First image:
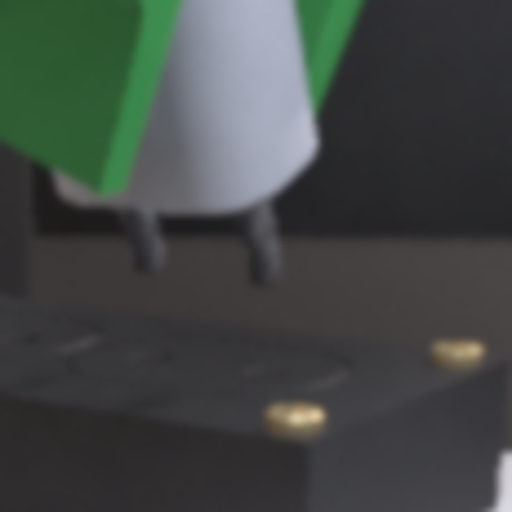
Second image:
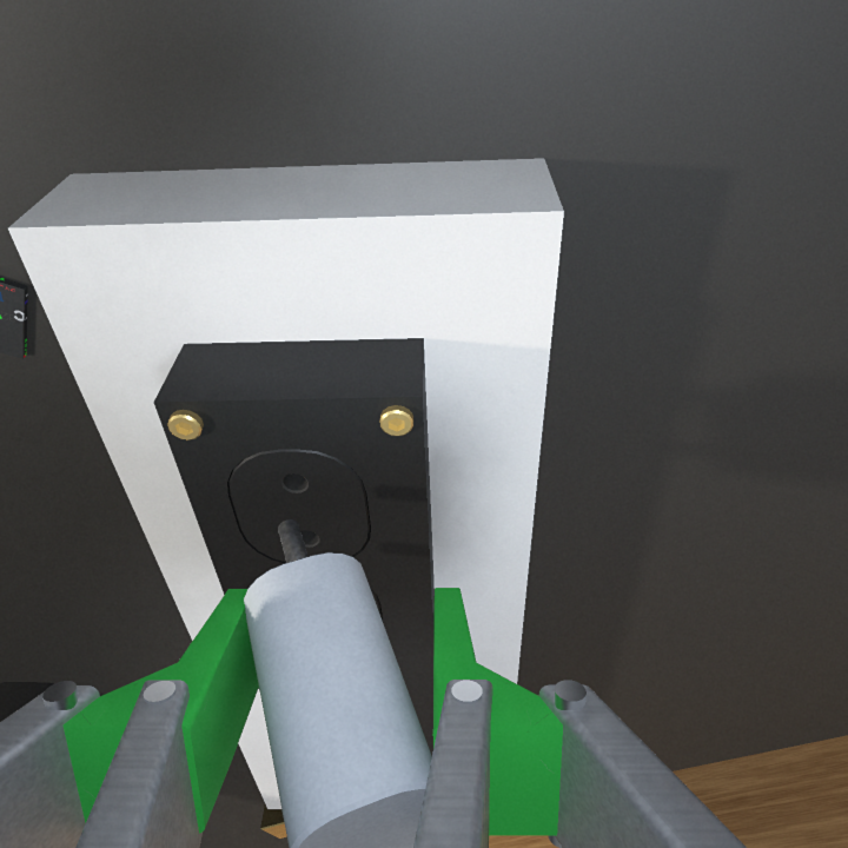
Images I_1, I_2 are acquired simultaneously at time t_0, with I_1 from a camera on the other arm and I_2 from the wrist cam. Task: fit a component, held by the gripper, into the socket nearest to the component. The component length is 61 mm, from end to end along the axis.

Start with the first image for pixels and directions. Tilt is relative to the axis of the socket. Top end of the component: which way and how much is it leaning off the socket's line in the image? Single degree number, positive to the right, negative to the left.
-11°

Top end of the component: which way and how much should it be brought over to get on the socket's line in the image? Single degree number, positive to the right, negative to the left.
11°

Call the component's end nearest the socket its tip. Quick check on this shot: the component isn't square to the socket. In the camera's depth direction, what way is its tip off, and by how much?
Away from the camera, 18°

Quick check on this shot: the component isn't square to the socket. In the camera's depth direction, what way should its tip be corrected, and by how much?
Toward the camera, 18°
